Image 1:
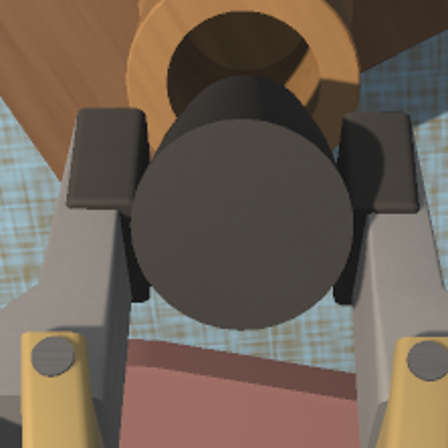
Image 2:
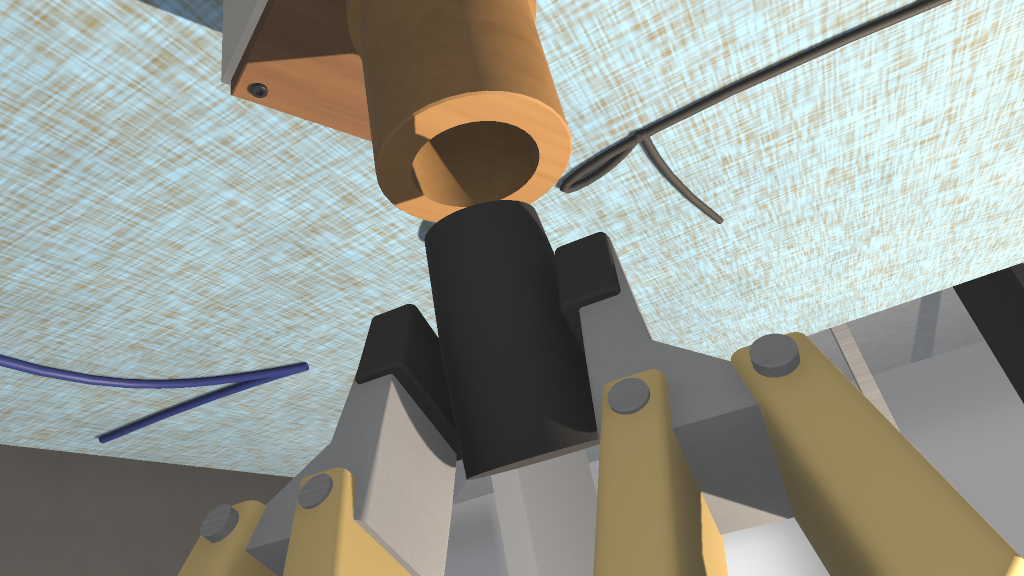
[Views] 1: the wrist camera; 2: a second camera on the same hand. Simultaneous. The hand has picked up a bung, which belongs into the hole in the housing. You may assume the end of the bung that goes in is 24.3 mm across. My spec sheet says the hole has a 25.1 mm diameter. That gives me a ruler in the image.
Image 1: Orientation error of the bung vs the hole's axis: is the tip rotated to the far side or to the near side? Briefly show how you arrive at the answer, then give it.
Tip at x=246, y=142
30 mm back along its center line: x=243, y=200
If it were straight, that would be at x=244, y=239
The difference has a component of 37.2 px to the near side
At about 7.01 px/mm, that's 37.2 / 7.01 = 5.3 mm
Its back end leans asin(5.3 / 30) = 10° that way, so its tip points to the far side
Final answer: Far side
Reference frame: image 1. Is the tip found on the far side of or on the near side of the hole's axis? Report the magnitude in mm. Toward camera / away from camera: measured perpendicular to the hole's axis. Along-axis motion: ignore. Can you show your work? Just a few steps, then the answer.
Image 1: tip at x=246, y=142, hole at x=243, y=85
Image 2: tip at x=481, y=229, hole at x=476, y=167
Let g be the gap along the axis, d the offset away from image 1's camera, and s the offset to the right in image 1
s ≈ 0.7 mm
In image 1 it looks 8.6 mm out along the axis: 0.36 g + 0.93 d - 0.01 s = 8.6
In image 2 it looks 10.7 mm out along the axis: 0.78 g - 0.6 d + 0.18 s = 10.7
Solving: g = 15.9 mm, d = 3.1 mm
Final answer: Far side, 3.1 mm
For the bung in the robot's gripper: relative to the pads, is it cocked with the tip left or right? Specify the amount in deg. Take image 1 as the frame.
Right, 1°
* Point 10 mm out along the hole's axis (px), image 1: x=242, y=108
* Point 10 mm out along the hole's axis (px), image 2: x=485, y=209
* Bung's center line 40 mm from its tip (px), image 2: x=544, y=452
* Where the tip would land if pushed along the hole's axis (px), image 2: x=466, y=160
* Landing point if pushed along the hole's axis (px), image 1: x=247, y=102
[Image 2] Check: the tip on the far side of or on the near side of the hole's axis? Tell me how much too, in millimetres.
Near side, 2.7 mm
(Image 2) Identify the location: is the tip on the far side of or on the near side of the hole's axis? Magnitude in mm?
Near side, 2.7 mm
